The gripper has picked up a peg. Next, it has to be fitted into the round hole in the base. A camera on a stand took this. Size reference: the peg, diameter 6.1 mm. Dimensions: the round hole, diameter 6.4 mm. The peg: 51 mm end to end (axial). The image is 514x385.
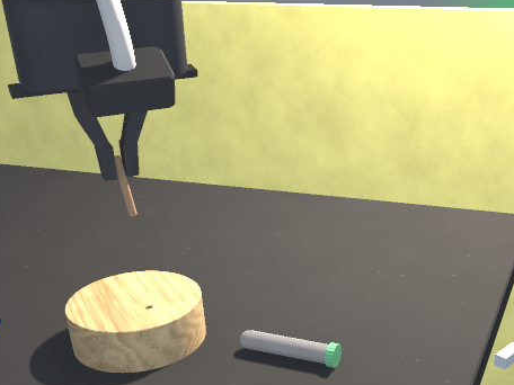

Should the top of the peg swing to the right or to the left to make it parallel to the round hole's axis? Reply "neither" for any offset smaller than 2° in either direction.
right
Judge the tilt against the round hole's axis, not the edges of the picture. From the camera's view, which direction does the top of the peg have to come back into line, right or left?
Right
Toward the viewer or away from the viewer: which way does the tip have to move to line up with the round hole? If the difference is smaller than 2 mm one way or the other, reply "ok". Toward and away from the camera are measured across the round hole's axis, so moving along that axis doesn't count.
ok
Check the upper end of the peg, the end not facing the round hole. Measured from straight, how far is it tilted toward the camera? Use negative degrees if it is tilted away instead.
6.2°
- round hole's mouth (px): (148, 307)
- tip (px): (133, 214)
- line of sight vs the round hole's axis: 63.1°
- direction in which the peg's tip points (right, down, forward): [0.09, 0.80, 0.59]
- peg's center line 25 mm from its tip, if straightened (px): (128, 185)
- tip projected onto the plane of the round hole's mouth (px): (148, 307)
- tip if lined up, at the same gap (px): (133, 214)
